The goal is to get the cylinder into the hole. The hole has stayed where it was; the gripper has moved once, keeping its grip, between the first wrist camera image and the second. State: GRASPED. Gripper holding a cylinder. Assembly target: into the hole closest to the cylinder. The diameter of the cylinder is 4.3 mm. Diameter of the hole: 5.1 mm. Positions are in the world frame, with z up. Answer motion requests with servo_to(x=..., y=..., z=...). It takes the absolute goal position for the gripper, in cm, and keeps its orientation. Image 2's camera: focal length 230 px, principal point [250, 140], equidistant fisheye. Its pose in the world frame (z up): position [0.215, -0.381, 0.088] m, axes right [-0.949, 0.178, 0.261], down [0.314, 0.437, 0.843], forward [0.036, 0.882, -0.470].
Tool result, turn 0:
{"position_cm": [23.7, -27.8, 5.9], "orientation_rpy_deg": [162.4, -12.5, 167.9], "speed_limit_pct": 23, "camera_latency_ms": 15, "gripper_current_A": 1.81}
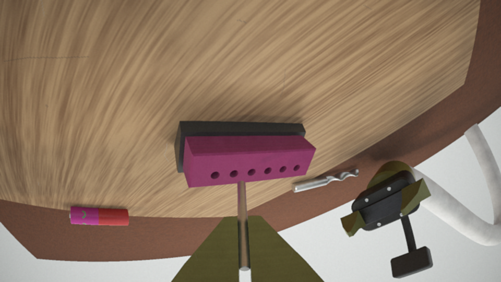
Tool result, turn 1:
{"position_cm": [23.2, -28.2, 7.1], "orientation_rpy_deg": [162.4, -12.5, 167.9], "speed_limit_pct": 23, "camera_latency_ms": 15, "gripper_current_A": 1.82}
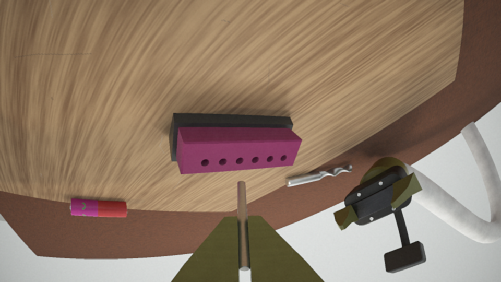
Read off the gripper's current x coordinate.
23.2 cm
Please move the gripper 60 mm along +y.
servo_to(x=23.2, y=-22.2, z=7.1)
